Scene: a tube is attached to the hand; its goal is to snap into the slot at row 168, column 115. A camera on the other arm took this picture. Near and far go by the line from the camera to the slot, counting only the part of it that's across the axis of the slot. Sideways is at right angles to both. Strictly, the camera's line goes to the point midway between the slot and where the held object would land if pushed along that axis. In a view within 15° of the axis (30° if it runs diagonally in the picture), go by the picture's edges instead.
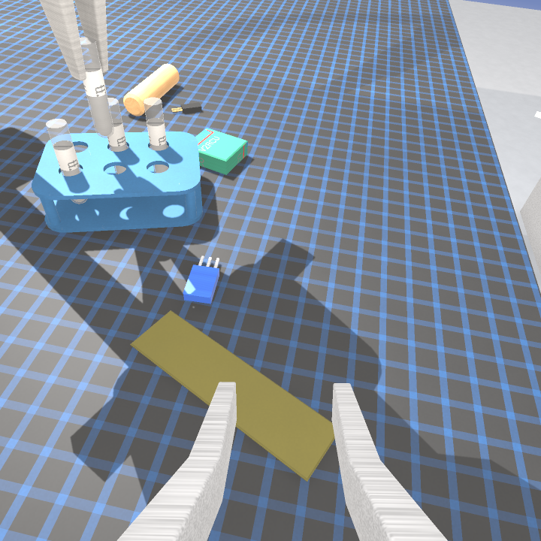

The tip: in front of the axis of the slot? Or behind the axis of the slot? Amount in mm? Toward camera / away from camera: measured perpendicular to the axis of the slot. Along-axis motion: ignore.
9.7 mm behind
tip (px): [106, 136]
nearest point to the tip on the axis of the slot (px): [110, 147]
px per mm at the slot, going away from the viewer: 1.2
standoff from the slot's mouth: 11.2 mm
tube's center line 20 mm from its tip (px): [96, 95]
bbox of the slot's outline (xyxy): [103, 161, 126, 174]
